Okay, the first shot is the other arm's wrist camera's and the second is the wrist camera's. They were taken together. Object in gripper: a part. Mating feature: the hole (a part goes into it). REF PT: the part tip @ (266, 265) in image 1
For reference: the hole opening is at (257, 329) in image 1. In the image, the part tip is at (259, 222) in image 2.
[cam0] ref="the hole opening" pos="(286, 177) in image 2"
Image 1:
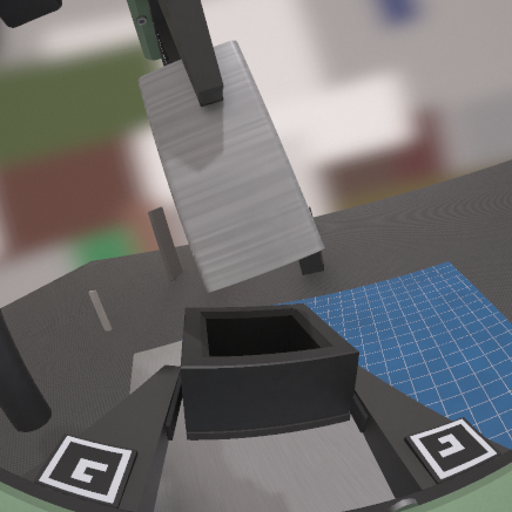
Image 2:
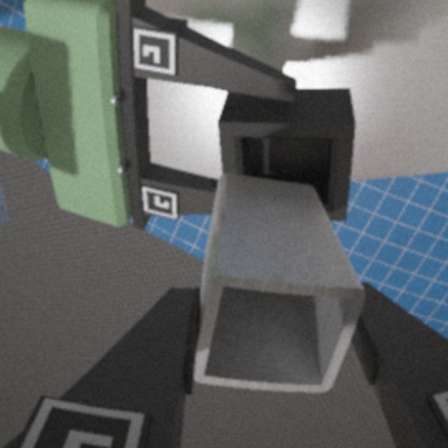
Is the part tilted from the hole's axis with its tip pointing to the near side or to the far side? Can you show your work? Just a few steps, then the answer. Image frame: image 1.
If it were straight, the part would be seen about 79° from end-on
It's seen about 84° from end-on
Its back end leans 84 - 79 = 5° to the far side, so its tip points to the near side
Answer: near side

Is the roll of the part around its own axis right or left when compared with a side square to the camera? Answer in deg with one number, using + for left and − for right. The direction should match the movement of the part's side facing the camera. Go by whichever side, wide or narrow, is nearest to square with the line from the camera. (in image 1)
3

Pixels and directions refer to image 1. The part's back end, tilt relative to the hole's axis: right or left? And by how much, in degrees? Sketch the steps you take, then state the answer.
Tip at (266, 265)
30 mm back along its center line: (228, 166)
If it were straight, that would be at (268, 157)
The difference has a component of 40.3 px left
At about 3.56 px/mm, that's 40.3 / 3.56 = 11.3 mm
Its back end leans asin(11.3 / 30) = 22° that way, so its tip points right
Answer: 22 degrees left

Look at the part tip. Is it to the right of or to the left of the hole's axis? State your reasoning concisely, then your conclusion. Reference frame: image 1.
Tip at (266, 265), hole at (257, 329)
Gap along the axis ≈ 22.2 mm
Pushed straight in, it lands at (265, 338)
Its miss has a component of 7.4 px right
Scale that way ≈ 3.37 px/mm
Offset = 7.4 / 3.37 = 2.2 mm
Answer: right

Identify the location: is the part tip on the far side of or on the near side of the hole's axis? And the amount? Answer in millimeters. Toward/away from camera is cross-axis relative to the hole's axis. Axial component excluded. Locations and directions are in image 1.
6.9 mm to the near side

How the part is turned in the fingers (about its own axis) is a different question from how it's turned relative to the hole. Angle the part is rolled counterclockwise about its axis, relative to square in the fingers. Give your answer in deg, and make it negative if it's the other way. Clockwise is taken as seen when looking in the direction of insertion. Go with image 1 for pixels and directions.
-10

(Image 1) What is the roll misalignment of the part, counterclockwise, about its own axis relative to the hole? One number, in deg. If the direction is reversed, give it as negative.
-12

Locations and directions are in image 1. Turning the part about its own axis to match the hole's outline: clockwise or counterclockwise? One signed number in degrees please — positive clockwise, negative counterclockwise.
-12
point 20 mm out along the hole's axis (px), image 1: (258, 267)
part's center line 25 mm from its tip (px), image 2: (264, 261)
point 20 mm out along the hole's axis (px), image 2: (282, 216)
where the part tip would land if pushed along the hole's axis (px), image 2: (265, 178)

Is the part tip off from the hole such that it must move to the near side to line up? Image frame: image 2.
yes
